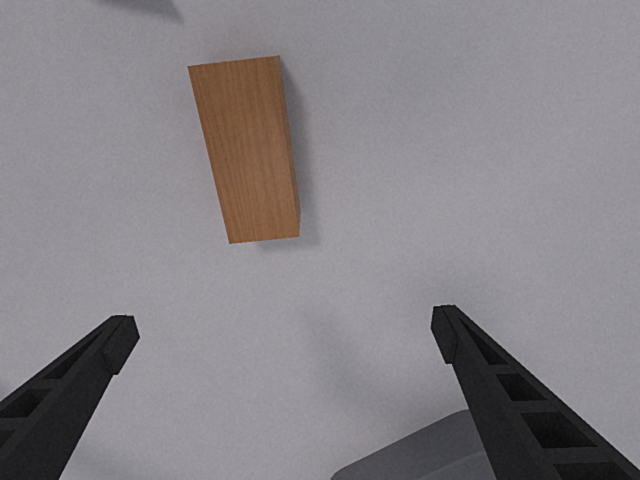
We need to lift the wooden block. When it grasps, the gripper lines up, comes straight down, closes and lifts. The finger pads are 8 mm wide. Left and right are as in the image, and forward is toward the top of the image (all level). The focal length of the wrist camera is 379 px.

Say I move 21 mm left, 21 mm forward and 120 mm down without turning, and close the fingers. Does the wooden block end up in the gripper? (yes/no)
yes
